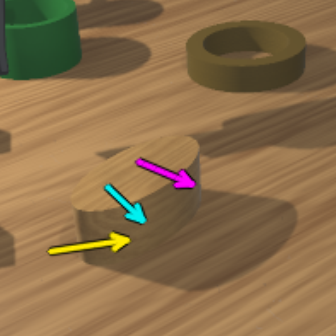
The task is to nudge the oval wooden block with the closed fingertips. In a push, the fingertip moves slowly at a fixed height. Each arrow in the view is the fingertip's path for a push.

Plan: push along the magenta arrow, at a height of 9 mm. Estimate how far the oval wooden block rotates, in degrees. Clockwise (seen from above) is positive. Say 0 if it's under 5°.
21

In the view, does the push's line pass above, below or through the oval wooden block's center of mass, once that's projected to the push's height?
Above it

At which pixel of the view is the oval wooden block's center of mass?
(139, 197)

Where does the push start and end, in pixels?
From (139, 161) to (191, 184)
